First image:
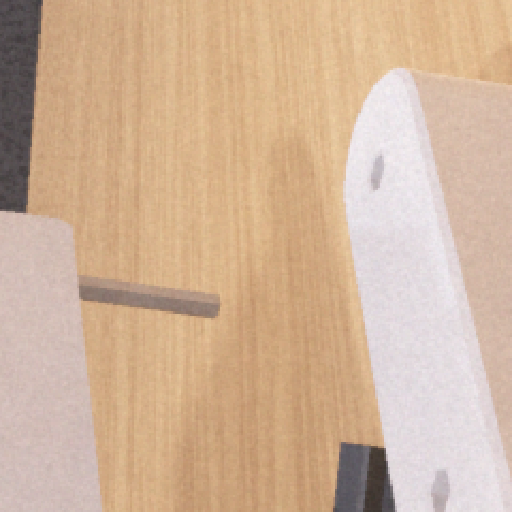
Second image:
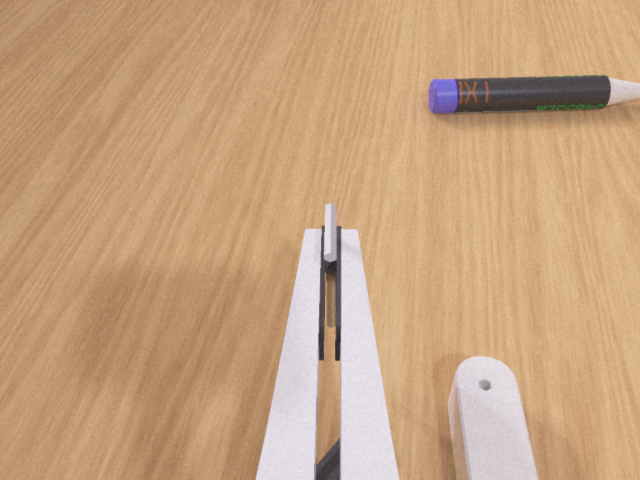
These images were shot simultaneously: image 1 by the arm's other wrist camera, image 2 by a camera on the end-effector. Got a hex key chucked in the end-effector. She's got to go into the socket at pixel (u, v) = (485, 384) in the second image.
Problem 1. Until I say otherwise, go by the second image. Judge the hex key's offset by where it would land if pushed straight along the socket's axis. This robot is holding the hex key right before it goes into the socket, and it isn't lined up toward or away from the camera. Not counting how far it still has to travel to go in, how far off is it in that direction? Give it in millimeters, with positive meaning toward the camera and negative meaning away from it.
-9 mm
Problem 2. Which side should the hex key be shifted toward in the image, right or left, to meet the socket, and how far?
Right, 43 mm
